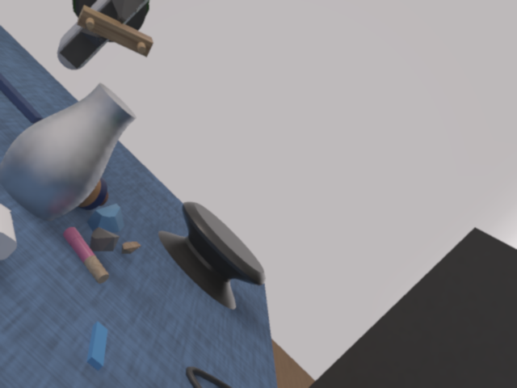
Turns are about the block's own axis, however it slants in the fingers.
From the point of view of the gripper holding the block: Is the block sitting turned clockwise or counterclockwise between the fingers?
Clockwise
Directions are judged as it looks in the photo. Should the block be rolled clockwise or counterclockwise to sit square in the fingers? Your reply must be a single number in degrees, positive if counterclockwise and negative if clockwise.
-19
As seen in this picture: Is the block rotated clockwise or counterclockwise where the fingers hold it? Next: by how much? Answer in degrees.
Counterclockwise, 19°
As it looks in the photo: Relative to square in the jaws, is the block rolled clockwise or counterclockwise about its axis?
Counterclockwise
